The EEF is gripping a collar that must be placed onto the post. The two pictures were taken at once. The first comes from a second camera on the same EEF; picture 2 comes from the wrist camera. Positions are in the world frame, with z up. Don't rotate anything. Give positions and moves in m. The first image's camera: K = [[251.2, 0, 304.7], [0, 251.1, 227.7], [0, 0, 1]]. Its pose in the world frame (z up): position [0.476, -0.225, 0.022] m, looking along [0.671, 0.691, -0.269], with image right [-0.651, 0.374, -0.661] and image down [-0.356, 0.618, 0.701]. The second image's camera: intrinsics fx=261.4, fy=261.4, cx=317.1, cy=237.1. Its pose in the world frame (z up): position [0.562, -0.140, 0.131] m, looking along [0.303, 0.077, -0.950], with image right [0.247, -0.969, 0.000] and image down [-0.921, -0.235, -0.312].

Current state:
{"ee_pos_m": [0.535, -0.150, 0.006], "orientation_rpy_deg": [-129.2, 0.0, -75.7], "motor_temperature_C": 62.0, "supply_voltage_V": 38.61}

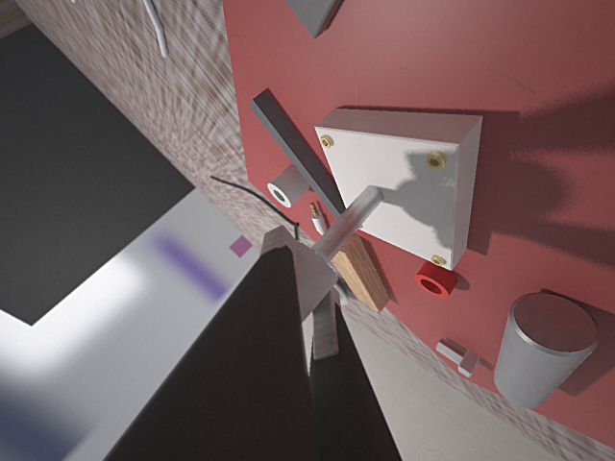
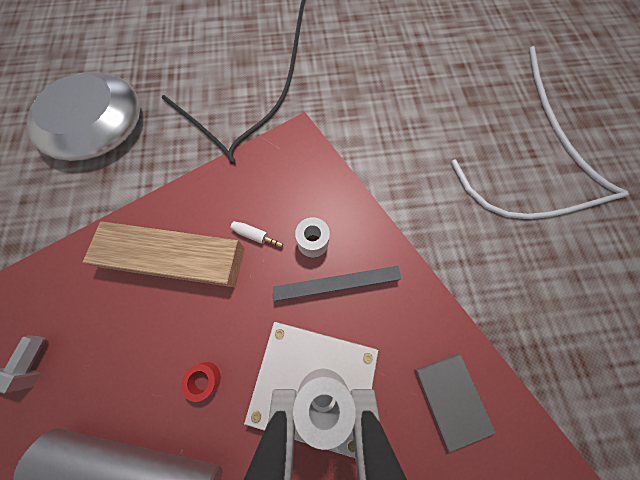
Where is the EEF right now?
[0.535, -0.150, 0.006]
